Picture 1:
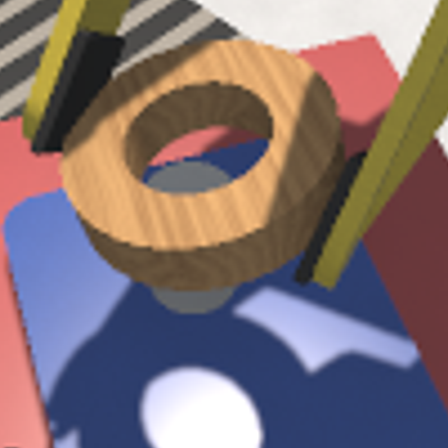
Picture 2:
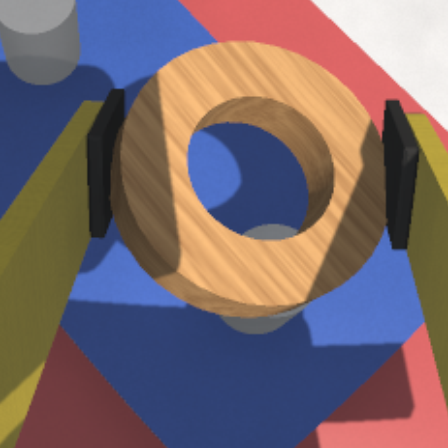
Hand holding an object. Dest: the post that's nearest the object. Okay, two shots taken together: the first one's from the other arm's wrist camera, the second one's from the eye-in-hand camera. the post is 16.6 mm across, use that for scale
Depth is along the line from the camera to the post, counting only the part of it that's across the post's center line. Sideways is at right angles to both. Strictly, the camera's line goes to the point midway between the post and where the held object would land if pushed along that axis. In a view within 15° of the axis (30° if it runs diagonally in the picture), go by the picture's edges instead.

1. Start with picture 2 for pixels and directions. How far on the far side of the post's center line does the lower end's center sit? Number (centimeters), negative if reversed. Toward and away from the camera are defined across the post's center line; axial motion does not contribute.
0.4

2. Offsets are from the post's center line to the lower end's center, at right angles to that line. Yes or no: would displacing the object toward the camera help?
Yes

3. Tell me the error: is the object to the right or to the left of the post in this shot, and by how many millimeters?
To the left, 11 millimeters

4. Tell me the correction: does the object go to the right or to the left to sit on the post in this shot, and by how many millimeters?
To the right, 11 millimeters

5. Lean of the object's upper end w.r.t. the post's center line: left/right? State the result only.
Right

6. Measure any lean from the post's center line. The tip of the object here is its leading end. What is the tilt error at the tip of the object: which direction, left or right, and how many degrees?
Left, 9.1°

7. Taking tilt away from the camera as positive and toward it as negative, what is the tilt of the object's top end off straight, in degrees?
+7.2°

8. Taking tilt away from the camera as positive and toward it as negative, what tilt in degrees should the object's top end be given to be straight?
-7.2°
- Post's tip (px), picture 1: (190, 199)
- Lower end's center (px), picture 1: (211, 180)
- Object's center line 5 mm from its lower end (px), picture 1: (204, 158)
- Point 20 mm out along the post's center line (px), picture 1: (186, 119)
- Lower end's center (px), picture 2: (240, 187)
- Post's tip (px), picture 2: (274, 270)
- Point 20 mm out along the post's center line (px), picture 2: (296, 242)
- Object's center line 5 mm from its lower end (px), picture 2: (251, 177)
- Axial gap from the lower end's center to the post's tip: 1.9 cm
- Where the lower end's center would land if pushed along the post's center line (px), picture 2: (226, 220)
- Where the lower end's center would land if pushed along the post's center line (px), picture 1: (212, 254)

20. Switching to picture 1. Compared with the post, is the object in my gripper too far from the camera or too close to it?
It's too close to the camera.
